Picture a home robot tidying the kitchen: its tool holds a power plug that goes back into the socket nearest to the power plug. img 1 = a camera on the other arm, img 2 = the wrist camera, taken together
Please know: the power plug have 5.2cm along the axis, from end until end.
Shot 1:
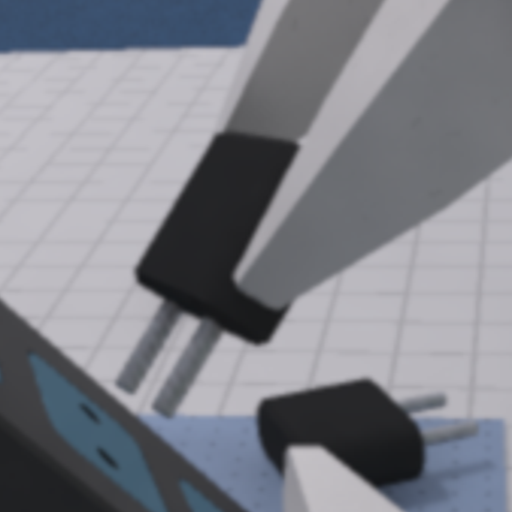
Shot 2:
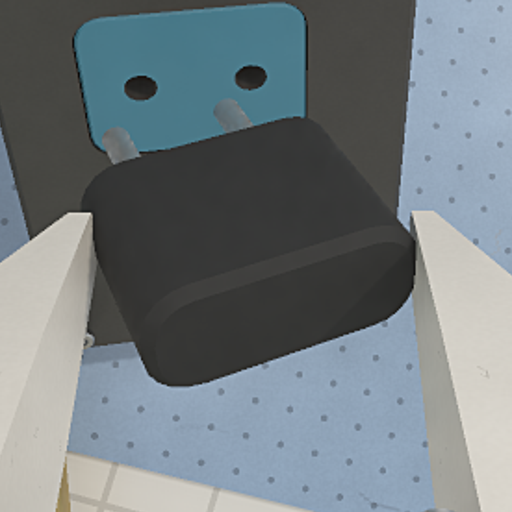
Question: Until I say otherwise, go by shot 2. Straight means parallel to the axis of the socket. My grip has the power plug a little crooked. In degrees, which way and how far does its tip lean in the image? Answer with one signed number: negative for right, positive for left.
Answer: 14°
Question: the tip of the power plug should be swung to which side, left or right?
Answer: right
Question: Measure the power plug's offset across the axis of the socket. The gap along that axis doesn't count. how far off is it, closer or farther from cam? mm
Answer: closer, 1.4 mm
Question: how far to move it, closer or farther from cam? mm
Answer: farther, 1.4 mm
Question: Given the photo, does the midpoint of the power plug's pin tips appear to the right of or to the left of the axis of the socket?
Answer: Left
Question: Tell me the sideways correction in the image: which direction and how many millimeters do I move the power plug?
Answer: Right, 5.1 mm
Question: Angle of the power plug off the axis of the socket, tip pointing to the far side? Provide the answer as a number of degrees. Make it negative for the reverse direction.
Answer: 10
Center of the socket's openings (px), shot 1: (98, 435)
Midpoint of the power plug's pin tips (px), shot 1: (141, 401)
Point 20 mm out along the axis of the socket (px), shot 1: (175, 360)
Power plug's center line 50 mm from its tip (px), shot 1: (283, 163)
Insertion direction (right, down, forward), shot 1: [-0.71, 0.69, 0.16]
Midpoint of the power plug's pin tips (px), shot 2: (170, 122)
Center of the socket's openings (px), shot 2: (196, 83)
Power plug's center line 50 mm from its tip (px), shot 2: (285, 306)
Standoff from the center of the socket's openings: 11.0 mm
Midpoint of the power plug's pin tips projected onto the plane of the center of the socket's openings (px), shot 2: (165, 79)
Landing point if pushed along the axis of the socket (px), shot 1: (98, 443)
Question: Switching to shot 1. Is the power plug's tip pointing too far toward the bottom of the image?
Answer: Yes
